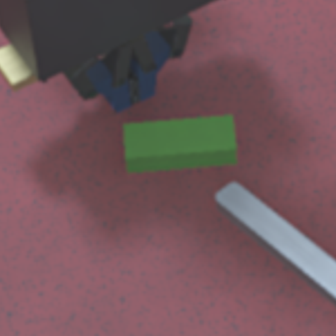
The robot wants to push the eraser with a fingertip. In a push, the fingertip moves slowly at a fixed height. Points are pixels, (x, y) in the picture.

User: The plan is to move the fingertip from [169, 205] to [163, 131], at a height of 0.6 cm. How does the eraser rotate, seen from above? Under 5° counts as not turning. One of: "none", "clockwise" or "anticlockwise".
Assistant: clockwise
